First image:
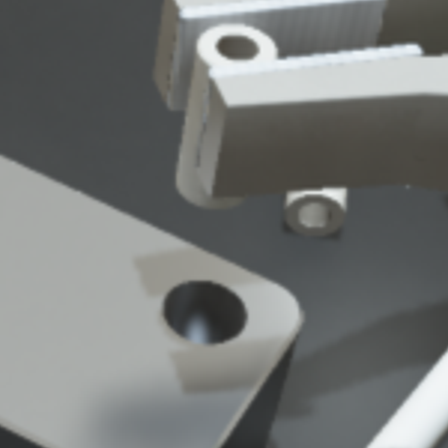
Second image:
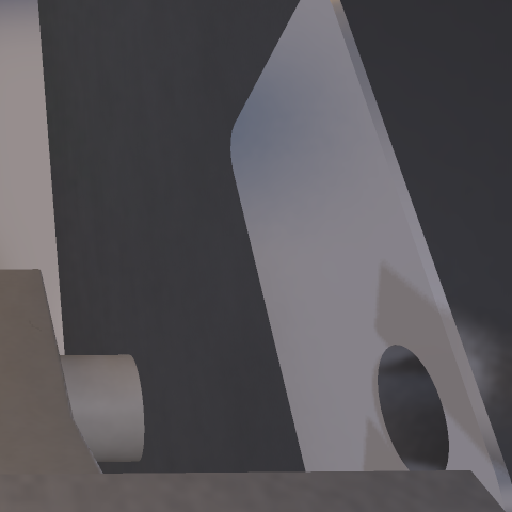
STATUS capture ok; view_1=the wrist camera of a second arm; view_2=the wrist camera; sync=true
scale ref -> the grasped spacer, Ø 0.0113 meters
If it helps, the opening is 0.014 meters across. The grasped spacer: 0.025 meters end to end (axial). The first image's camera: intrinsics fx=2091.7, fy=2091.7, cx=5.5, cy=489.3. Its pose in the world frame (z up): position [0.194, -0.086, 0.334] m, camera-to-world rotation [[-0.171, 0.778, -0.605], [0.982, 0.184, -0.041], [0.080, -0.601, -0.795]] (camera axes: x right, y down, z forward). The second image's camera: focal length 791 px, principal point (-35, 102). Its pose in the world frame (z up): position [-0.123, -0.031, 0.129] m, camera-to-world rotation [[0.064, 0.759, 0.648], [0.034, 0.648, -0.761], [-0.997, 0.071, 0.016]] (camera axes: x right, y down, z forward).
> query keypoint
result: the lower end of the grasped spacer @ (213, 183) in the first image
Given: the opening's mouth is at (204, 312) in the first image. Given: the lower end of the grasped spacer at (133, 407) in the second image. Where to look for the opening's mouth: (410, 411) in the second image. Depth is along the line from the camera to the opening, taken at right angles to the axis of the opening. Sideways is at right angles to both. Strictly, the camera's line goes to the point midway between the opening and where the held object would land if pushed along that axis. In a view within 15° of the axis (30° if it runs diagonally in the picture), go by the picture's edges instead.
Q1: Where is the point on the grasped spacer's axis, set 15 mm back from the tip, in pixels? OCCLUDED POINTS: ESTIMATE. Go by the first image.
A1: (227, 105)
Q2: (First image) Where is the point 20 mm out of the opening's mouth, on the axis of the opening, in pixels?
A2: (225, 225)
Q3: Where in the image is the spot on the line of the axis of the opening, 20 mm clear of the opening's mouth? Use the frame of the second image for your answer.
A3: (225, 423)
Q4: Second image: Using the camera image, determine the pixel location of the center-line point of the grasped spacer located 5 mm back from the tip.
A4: (88, 407)
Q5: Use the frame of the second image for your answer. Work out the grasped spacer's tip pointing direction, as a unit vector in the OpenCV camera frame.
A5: [1.00, -0.01, 0.00]
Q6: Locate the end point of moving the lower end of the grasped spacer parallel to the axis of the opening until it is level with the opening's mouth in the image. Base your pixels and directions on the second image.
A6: (393, 390)
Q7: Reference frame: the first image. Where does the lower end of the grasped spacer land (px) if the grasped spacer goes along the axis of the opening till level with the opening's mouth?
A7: (184, 314)
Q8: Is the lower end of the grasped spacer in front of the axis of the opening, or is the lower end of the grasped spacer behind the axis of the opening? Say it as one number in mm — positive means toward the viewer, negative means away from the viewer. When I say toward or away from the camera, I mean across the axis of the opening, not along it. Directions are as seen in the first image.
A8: 1.4
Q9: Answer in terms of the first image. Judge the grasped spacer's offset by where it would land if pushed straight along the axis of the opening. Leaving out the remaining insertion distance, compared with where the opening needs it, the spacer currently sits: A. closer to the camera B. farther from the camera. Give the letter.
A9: A
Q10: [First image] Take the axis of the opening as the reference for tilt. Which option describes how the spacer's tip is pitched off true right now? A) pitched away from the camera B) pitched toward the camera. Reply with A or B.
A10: B
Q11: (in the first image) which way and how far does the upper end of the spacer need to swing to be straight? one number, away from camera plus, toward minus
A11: -3°
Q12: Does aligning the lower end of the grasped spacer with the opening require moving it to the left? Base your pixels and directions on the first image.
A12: no
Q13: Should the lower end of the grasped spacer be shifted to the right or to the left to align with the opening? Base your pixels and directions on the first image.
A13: right
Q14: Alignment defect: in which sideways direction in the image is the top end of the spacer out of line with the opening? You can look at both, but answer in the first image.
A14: Left
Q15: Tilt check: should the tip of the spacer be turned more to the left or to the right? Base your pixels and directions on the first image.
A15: left
